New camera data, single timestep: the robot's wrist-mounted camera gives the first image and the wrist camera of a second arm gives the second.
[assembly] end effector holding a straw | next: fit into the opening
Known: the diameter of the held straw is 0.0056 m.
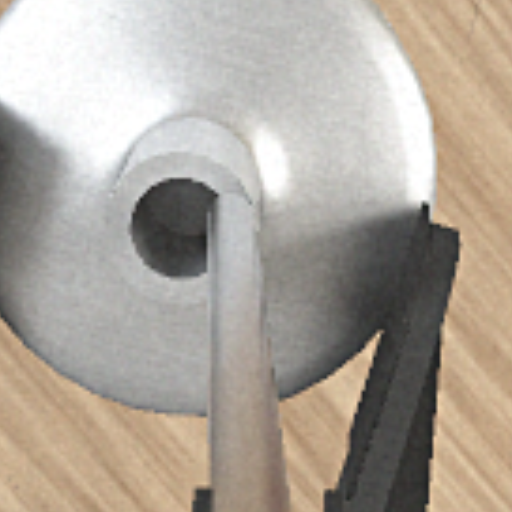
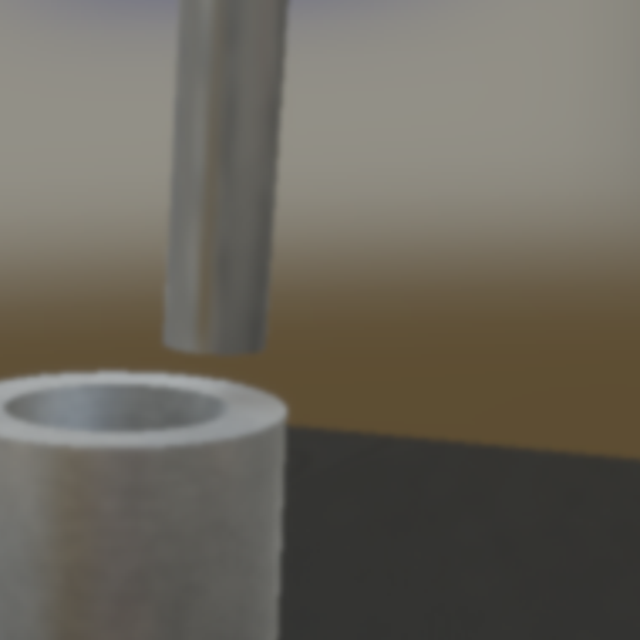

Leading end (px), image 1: (231, 217)
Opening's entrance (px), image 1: (180, 228)
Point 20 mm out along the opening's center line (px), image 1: (172, 260)
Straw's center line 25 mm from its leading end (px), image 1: (233, 258)
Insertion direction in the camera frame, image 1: [0.01, -0.34, 0.94]
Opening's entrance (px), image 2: (116, 406)
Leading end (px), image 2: (214, 344)
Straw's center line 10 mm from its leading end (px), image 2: (225, 150)
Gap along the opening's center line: 3 mm
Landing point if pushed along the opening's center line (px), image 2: (213, 394)
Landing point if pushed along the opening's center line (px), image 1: (231, 213)
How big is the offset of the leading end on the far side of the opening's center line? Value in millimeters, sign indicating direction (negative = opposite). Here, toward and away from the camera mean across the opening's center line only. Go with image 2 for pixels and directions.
3
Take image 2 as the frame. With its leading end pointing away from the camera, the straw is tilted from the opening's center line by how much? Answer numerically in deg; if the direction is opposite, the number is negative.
0
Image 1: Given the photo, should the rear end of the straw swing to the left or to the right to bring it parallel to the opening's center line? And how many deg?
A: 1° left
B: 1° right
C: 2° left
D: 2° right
C
